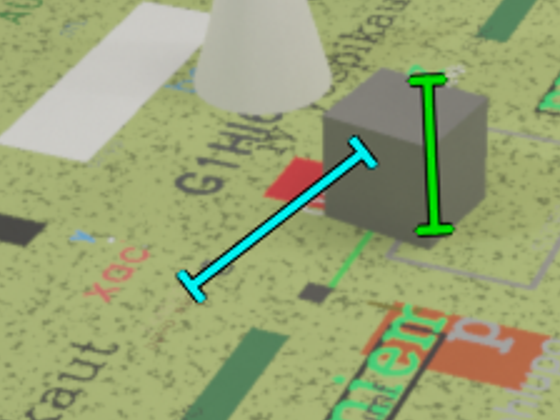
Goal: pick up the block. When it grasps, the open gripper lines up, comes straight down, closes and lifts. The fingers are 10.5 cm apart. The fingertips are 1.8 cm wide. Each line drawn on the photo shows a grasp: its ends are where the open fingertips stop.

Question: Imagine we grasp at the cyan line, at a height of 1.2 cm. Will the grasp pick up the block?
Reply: No
